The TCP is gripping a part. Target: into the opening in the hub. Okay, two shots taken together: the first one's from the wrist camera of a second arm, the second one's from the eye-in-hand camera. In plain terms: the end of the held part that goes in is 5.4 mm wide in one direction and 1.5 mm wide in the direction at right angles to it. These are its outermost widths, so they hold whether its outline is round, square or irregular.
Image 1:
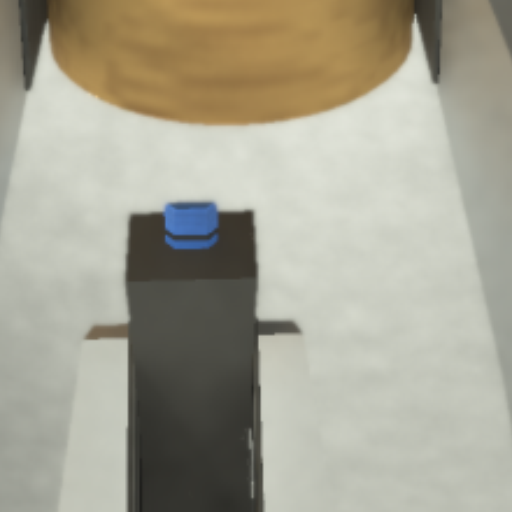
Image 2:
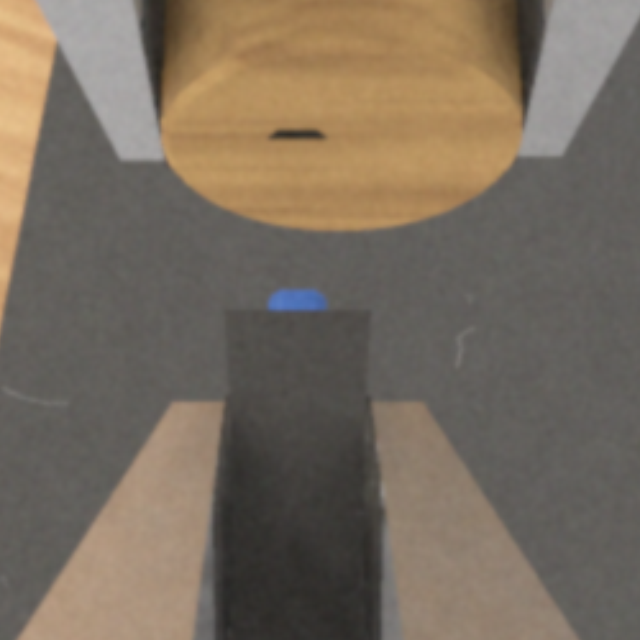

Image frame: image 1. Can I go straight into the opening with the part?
Yes. It's lined up and straight, so push it straight in.
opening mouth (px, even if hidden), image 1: (187, 54)
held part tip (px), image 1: (190, 205)
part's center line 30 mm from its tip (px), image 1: (196, 442)
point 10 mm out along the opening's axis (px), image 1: (189, 143)
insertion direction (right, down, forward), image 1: [-0.01, -0.93, -0.36]
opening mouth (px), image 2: (297, 134)
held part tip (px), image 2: (297, 293)
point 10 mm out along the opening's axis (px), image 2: (297, 225)
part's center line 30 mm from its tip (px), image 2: (297, 595)
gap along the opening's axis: 17.3 mm
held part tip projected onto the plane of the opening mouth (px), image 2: (297, 134)
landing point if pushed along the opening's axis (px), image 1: (187, 54)
